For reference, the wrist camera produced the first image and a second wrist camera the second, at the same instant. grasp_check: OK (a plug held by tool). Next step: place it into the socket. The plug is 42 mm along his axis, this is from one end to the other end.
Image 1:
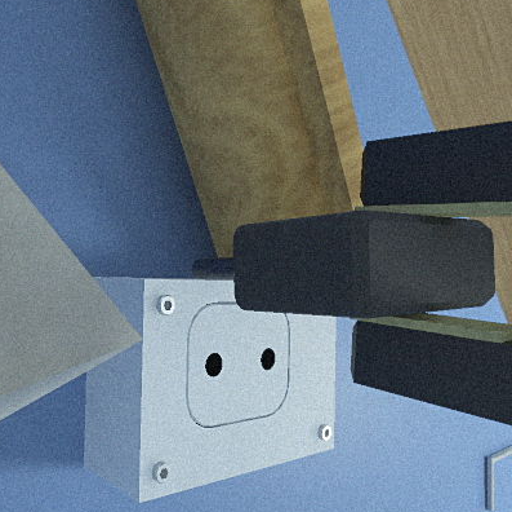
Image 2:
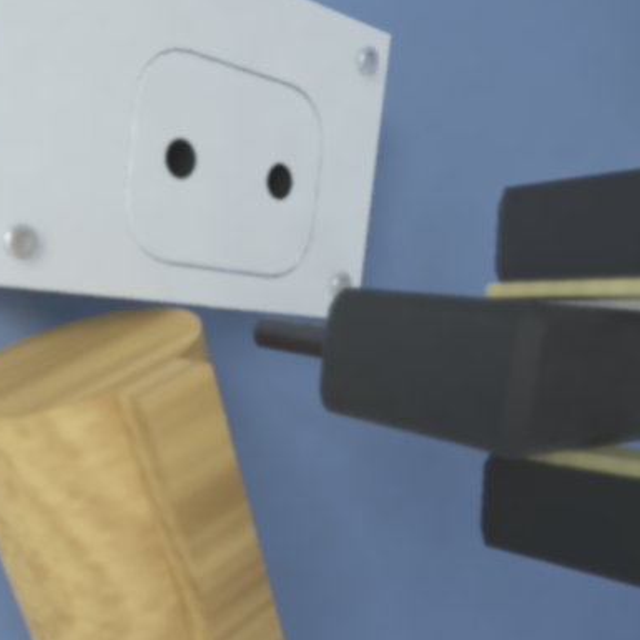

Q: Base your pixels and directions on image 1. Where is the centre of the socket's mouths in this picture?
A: [242, 361]

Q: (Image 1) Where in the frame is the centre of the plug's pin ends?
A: [230, 268]

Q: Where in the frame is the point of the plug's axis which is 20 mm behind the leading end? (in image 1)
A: [309, 266]

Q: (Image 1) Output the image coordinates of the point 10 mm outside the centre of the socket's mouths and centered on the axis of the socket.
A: [276, 369]

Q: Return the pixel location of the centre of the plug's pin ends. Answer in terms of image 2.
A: [307, 333]

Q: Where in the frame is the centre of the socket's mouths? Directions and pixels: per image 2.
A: [232, 170]

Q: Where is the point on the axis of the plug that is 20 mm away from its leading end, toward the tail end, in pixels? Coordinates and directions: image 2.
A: [430, 351]

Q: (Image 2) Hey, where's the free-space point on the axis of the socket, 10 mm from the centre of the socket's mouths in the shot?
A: [283, 163]

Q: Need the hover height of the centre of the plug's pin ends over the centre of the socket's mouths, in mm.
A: 6.8

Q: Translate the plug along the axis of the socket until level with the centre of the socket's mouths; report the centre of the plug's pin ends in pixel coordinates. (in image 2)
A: [274, 329]

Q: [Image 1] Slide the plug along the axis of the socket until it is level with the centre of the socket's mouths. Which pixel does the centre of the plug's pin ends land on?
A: [208, 268]

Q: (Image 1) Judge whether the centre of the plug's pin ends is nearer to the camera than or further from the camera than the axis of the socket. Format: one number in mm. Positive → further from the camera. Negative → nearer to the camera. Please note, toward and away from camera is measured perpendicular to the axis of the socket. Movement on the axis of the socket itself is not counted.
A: -14.3

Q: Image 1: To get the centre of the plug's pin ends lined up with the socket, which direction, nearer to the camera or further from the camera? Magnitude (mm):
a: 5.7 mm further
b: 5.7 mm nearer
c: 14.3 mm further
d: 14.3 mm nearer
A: c

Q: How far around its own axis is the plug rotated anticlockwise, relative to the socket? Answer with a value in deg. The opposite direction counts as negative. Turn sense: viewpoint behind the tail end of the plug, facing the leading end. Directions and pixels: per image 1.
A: 2

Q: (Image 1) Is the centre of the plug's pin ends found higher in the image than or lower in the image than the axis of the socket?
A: Higher

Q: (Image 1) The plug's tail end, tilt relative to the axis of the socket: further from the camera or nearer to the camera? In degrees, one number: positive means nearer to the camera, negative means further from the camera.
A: 1

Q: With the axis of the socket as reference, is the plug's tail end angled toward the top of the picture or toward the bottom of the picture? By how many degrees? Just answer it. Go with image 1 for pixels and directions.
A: 1° up

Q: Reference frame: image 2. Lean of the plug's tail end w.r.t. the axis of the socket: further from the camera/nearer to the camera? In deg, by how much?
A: 1° further

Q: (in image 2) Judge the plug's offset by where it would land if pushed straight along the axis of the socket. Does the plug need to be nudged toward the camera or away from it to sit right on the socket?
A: Toward it

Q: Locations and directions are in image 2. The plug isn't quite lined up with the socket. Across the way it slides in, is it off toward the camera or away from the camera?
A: away
